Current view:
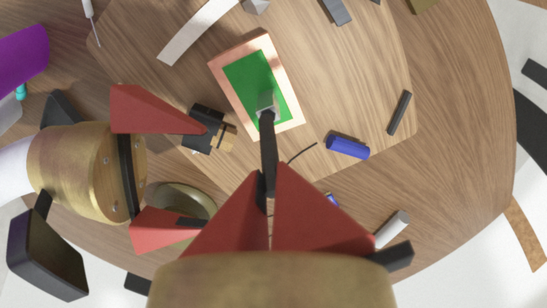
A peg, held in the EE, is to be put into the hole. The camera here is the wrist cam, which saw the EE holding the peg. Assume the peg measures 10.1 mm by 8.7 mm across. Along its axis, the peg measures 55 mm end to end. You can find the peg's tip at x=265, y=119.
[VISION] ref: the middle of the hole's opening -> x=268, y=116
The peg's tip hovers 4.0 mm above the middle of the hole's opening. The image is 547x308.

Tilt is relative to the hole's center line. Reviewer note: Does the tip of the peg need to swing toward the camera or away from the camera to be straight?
The tip needs to swing 13° away from the camera.
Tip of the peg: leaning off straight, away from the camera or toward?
Toward
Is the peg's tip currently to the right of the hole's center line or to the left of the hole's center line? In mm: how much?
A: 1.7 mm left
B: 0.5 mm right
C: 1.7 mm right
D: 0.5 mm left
A
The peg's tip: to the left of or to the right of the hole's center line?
Left
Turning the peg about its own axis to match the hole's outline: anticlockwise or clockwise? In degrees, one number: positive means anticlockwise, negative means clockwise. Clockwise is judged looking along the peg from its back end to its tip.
12
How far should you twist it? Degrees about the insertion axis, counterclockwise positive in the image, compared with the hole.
+12
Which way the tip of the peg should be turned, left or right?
It should be turned to the right.
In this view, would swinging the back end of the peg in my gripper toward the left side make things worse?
No
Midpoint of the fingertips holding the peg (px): x=271, y=172
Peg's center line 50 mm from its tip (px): x=272, y=185
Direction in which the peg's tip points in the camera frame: [-0.09, -0.80, 0.60]
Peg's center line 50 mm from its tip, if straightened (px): x=264, y=171
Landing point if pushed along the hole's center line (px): x=265, y=116
